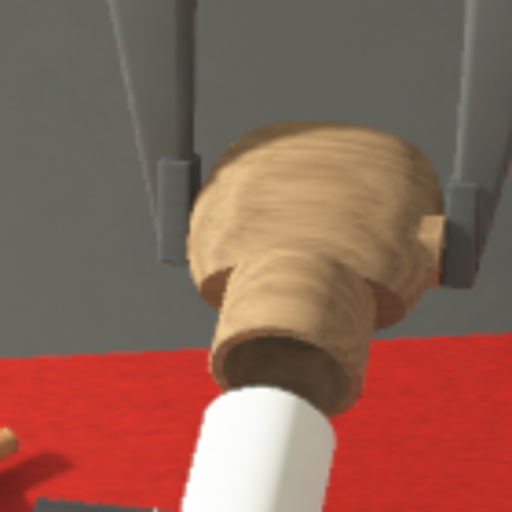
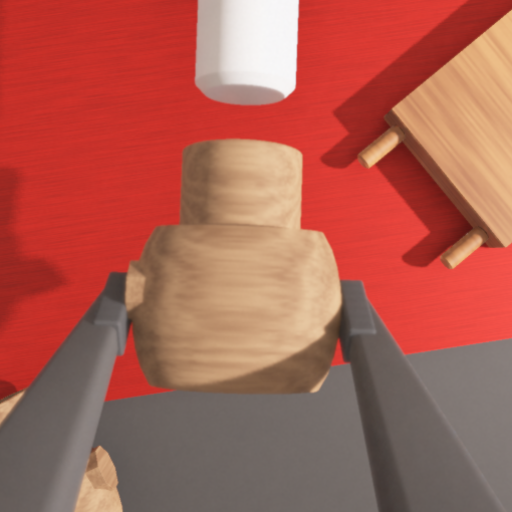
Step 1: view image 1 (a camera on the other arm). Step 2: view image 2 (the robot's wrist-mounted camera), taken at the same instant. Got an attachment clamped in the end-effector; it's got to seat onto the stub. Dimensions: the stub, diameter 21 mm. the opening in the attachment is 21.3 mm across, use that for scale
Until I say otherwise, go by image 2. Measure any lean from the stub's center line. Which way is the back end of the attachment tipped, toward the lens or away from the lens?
Toward the lens
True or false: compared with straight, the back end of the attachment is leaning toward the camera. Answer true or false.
true
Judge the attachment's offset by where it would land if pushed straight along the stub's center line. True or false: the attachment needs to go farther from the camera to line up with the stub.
False
